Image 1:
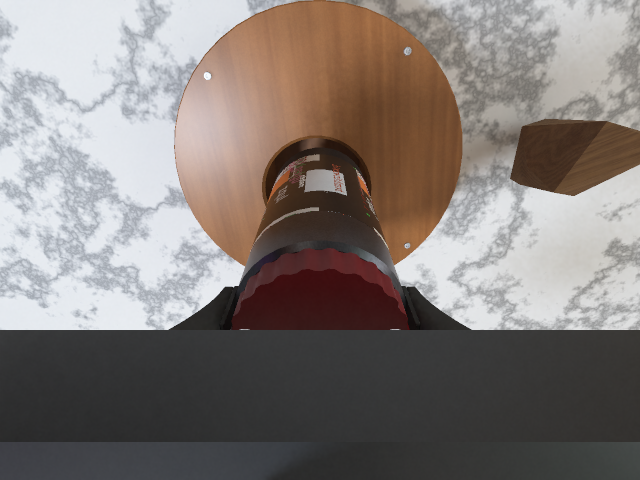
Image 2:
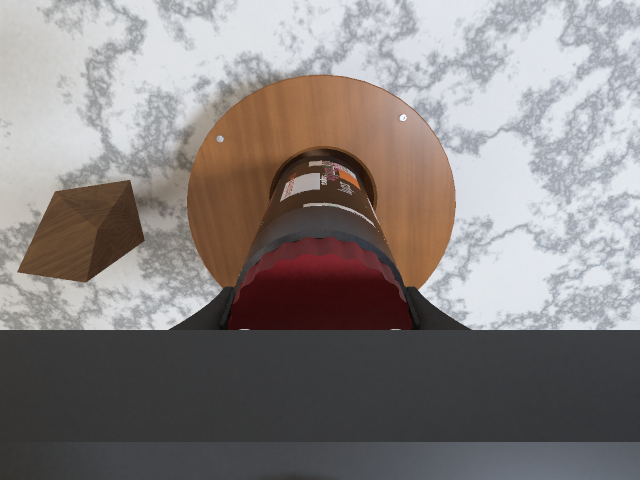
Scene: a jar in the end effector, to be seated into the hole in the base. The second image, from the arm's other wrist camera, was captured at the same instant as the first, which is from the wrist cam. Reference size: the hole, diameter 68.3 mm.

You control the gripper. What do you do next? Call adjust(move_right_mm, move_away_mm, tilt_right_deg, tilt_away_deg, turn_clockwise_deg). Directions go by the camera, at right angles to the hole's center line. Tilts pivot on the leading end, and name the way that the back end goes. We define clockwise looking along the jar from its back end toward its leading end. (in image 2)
adjust(2.3, 0.7, 0, 0, 0)
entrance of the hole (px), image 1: [316, 191]
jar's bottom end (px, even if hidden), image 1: [320, 192]
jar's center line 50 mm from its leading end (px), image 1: [320, 224]
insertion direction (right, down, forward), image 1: [0.00, -0.46, 0.89]
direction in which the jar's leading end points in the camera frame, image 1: [0.00, -0.46, 0.89]
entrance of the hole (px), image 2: [323, 200]
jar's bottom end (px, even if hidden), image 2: [319, 200]
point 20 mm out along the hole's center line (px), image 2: [323, 210]
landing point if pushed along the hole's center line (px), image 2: [319, 199]
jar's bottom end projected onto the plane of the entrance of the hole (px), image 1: [320, 192]
